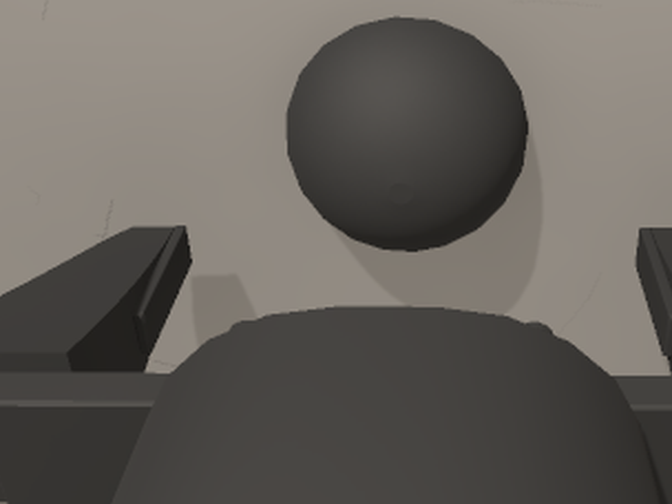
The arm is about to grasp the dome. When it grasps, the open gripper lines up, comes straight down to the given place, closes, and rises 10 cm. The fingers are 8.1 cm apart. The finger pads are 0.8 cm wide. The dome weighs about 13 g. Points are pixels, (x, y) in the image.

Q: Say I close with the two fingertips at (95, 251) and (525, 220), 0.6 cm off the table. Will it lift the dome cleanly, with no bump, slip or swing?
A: No.
